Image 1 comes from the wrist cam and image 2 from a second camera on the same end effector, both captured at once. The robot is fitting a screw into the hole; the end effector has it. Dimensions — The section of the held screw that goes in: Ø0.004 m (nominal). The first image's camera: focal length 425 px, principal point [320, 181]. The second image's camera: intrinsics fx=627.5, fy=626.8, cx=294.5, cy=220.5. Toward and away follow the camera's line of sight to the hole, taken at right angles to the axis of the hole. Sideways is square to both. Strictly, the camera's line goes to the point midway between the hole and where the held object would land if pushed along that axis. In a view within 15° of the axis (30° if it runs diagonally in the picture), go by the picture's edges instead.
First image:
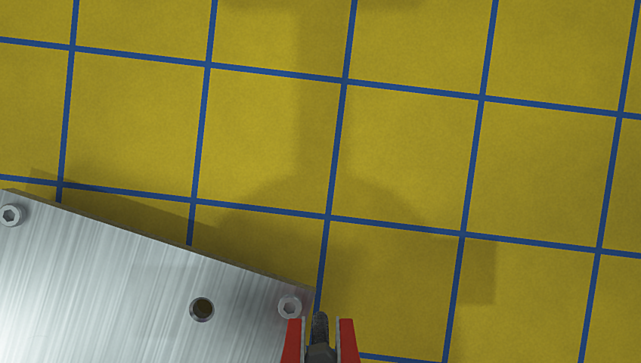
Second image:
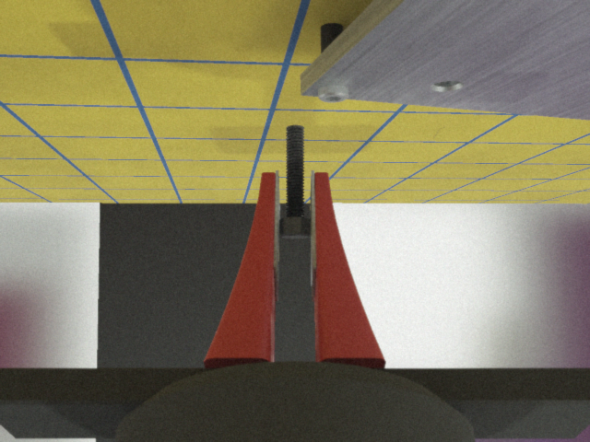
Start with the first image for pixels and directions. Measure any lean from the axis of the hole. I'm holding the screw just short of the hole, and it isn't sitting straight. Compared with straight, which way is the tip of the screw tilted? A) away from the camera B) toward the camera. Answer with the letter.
B
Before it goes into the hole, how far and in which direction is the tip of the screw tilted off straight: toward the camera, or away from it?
1.7° toward the camera
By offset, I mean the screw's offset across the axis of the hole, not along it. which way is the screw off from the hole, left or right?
right
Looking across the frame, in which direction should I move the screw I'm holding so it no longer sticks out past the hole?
To the left.
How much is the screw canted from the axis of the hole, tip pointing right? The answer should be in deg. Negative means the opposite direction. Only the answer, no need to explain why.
-1.7
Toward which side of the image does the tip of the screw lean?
Left
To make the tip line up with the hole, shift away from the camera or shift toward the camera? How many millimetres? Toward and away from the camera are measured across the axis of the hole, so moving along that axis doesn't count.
away, 14 mm
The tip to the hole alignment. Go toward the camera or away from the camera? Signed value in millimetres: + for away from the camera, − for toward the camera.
14
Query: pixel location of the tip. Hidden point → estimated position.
[320, 318]
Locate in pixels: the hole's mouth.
[201, 309]
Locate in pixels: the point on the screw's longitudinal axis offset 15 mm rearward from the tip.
[320, 346]
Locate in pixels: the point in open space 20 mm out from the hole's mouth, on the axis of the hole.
[175, 341]
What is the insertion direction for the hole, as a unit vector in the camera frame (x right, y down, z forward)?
[0.01, -0.05, 1.00]
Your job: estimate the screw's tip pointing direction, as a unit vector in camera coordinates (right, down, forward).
[0.00, -0.09, 1.00]
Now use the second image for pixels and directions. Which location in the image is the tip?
[295, 127]
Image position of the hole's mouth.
[447, 86]
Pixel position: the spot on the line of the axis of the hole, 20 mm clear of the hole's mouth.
[450, 179]
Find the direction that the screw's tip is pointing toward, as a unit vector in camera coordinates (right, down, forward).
[0.00, -0.99, 0.14]
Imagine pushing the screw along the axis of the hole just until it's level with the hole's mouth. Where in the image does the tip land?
[294, 89]
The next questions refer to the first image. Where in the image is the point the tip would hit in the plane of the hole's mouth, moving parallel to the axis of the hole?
[320, 307]
